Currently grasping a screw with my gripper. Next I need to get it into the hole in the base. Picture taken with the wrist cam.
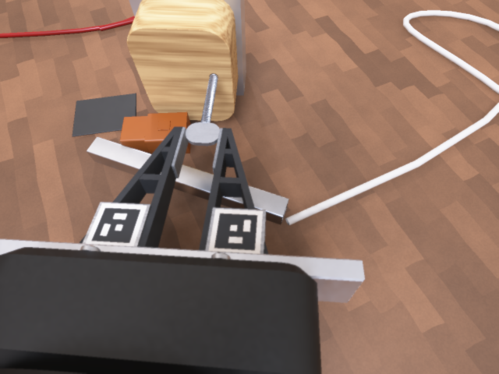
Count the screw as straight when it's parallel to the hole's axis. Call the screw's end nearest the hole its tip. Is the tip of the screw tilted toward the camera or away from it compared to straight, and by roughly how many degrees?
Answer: Toward the camera, 1.9°

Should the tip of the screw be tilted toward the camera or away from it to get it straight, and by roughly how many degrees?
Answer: Away from the camera, 1.9°

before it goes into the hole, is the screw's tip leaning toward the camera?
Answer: yes

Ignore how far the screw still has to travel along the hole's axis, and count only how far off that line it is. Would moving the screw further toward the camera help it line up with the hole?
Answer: No

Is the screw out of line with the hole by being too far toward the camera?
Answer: Yes
